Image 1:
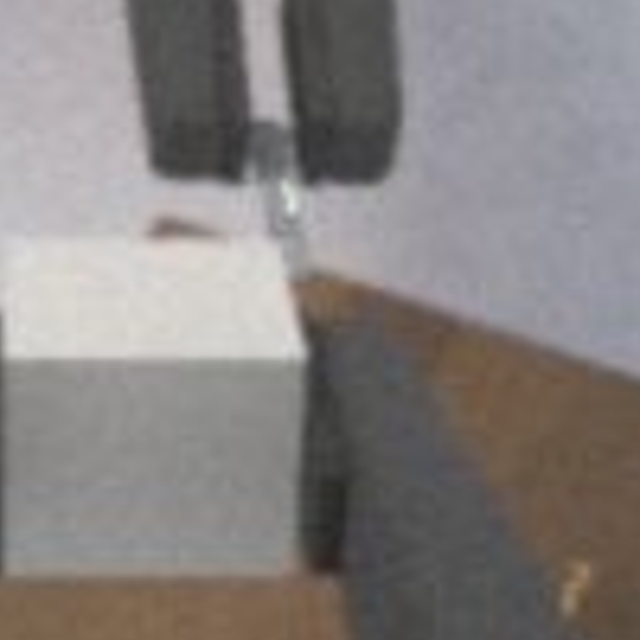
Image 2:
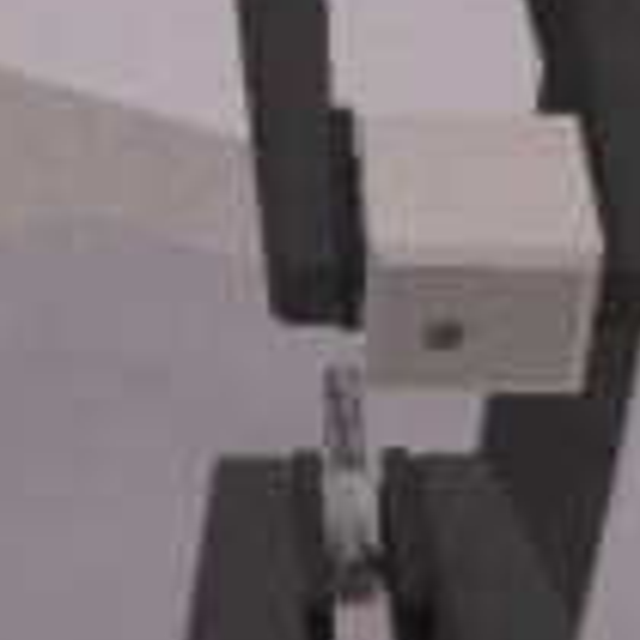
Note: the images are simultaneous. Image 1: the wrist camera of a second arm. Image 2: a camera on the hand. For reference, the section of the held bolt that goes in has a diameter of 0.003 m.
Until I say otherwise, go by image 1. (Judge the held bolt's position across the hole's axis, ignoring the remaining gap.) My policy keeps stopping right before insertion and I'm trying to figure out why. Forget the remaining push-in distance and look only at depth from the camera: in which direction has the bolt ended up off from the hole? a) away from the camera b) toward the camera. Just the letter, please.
b
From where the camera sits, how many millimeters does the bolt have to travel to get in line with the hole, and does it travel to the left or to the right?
10 mm, to the left
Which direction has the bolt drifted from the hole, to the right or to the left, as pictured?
It has drifted to the right.
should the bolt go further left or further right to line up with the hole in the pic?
further left
